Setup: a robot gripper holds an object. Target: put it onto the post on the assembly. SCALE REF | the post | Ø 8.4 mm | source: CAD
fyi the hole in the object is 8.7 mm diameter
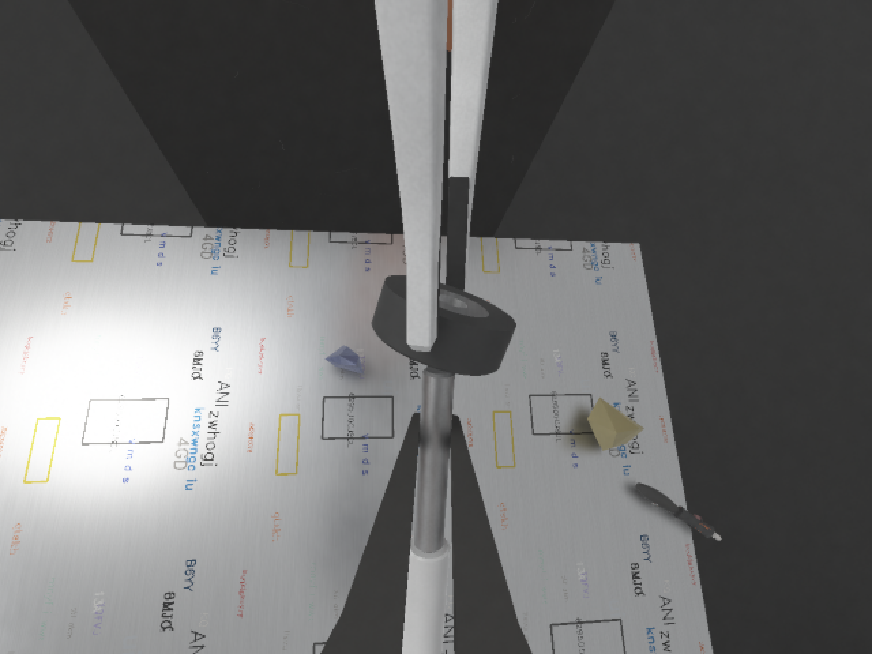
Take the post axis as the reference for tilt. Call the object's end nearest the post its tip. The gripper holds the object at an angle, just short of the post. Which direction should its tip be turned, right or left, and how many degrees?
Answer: Right, 16 degrees

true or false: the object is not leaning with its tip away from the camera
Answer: false

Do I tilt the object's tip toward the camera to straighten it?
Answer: Yes.

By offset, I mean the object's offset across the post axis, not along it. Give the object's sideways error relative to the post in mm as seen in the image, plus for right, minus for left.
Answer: -1.2 mm
